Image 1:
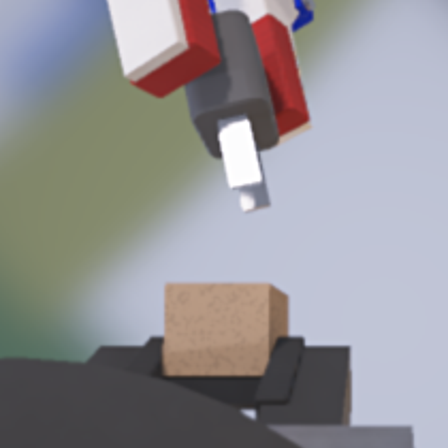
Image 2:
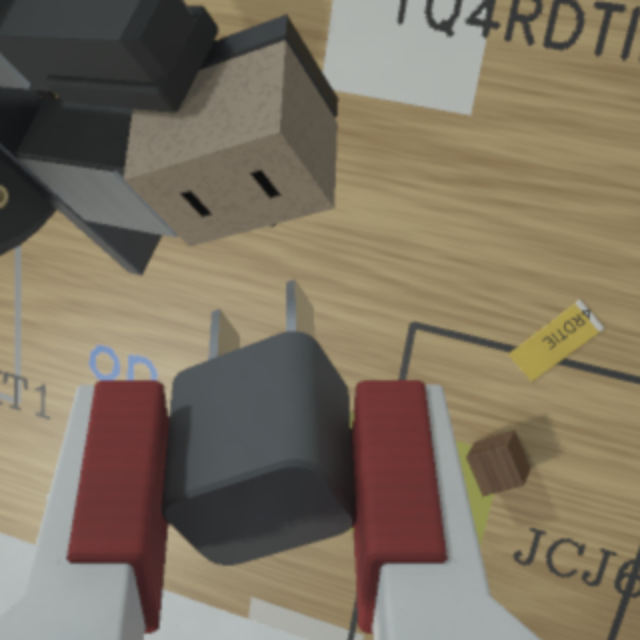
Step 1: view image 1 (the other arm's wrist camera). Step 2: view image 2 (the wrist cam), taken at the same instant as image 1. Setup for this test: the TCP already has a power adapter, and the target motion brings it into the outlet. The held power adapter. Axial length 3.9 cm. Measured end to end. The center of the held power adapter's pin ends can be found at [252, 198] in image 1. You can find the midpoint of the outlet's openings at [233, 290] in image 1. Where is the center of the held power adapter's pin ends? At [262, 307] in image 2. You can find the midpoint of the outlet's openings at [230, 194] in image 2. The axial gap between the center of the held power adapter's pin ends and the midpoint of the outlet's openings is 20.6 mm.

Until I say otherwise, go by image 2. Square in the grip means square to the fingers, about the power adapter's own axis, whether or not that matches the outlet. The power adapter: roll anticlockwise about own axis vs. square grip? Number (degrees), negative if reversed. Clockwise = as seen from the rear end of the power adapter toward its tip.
27

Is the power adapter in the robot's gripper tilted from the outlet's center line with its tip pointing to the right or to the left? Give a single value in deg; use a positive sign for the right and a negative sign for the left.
-1

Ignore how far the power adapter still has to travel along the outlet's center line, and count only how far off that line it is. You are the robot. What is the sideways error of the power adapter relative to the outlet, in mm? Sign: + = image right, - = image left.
+6.2 mm

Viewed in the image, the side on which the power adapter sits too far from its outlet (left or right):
Right

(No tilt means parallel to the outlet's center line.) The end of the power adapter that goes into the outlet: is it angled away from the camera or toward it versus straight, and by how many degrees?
Away from the camera, 17°

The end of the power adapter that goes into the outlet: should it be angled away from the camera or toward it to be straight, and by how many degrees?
Toward the camera, 17°

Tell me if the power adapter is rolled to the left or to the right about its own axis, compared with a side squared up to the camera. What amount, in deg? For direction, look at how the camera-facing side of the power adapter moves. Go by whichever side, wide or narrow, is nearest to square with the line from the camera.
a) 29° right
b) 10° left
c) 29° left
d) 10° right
c
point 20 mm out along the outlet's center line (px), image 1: [234, 195]
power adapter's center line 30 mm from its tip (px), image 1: [226, 79]
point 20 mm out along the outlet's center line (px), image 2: [221, 303]
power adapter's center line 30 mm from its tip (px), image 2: [259, 461]
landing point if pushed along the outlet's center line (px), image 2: [269, 195]
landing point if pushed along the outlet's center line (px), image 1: [251, 292]

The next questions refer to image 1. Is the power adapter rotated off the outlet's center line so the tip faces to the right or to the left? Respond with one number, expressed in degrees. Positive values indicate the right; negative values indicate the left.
11

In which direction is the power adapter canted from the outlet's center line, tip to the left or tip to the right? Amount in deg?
right, 11°
